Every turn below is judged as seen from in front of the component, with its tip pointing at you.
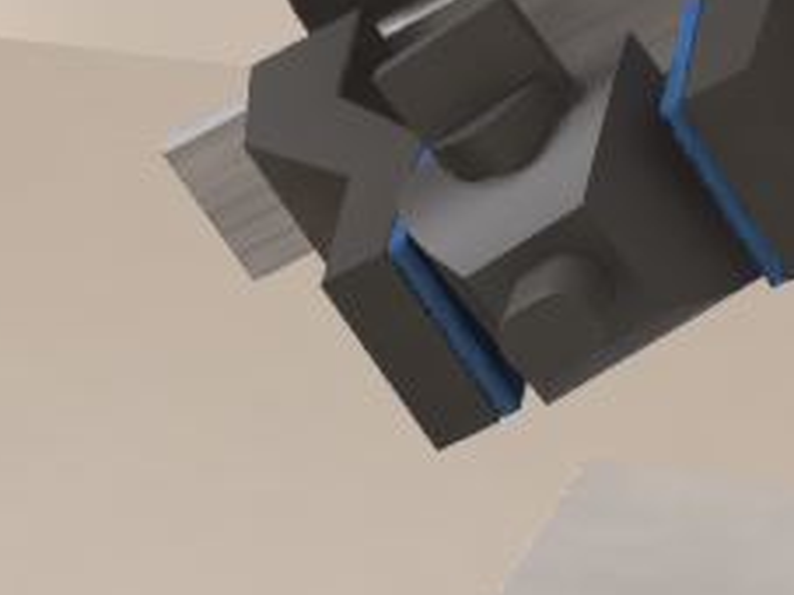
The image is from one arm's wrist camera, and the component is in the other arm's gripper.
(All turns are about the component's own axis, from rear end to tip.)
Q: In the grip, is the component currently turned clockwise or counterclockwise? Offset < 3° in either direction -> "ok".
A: counterclockwise
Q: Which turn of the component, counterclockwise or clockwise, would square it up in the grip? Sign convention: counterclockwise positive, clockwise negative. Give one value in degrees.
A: -5.3
